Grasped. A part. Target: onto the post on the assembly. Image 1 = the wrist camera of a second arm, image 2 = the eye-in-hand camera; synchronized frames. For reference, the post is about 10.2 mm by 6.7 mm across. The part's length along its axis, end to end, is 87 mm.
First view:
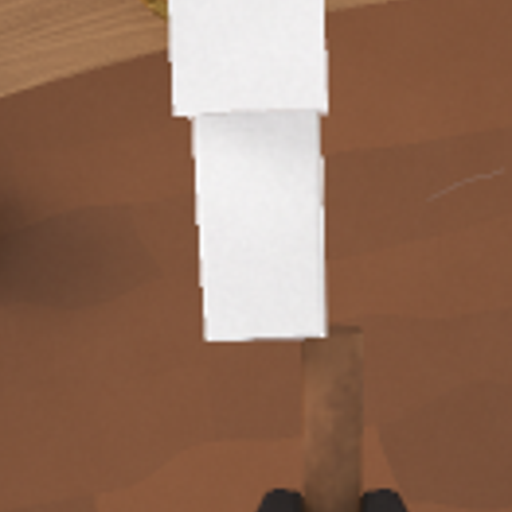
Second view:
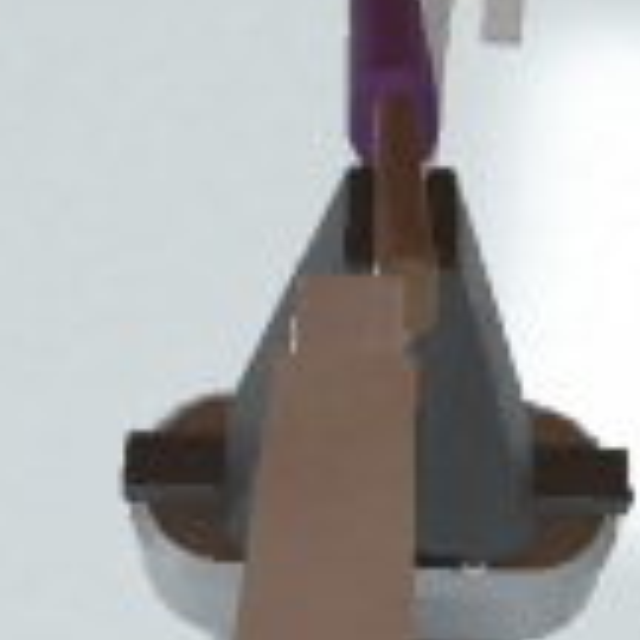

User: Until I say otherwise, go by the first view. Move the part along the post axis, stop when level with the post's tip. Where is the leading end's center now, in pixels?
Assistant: [270, 334]
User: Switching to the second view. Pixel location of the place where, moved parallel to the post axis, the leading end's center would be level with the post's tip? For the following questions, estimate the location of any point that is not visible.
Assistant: [351, 326]
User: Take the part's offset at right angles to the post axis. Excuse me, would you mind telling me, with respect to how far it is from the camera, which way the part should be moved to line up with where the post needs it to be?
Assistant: Nearer the camera
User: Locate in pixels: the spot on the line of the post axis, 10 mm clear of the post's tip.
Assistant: [412, 337]
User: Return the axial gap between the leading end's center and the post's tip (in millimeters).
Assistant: 1.1
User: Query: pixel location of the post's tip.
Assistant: [409, 297]
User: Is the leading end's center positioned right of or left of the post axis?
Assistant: Left
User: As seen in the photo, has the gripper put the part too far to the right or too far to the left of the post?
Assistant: It has put it too far to the left.
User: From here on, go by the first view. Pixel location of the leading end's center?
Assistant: [270, 324]
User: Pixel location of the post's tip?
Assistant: [332, 329]
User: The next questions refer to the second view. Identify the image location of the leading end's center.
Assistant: [351, 330]
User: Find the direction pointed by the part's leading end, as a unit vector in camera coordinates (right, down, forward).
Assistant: [0.07, -0.70, 0.71]
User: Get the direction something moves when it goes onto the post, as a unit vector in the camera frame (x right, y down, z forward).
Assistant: [0.03, -0.63, 0.77]
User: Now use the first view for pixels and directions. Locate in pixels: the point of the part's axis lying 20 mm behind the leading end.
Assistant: [261, 135]
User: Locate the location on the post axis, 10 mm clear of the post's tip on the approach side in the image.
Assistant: [332, 239]
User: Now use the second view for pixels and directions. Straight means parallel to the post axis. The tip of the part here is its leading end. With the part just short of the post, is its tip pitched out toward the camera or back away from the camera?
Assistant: Out toward the camera
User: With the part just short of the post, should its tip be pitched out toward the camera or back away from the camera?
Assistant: Back away from the camera
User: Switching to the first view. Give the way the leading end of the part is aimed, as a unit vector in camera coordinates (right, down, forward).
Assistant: [0.04, 0.96, 0.29]
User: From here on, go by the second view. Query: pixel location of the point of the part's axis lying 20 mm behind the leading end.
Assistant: [343, 435]
